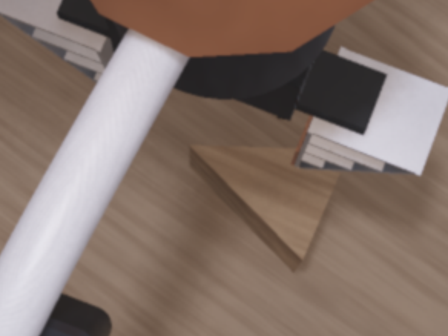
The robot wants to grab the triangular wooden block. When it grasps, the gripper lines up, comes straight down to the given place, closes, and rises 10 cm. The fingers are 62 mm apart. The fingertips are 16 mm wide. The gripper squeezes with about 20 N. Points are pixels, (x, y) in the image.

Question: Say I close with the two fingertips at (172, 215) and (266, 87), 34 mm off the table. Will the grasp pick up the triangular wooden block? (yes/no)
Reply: yes
